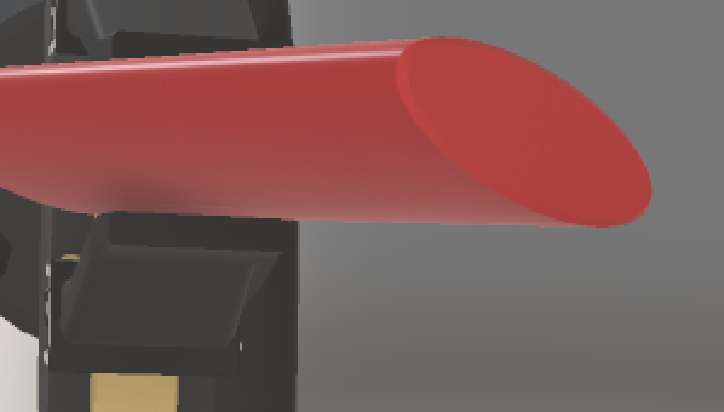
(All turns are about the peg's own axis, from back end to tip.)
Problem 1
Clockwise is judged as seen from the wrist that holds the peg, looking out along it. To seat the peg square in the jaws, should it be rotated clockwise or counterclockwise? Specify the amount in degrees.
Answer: clockwise, 17°

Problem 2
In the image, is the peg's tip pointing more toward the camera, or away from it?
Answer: toward

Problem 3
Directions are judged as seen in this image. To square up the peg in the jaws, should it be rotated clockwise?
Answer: no

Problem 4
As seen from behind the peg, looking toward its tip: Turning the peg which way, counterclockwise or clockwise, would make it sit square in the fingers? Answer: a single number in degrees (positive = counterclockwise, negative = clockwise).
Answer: -17
